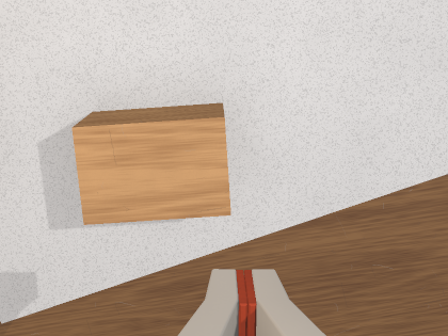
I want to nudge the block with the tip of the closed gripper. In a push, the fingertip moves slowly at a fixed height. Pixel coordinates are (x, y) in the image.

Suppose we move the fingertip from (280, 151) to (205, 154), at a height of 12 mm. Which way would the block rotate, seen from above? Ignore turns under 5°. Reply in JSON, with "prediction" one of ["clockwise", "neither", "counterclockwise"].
{"prediction": "neither"}
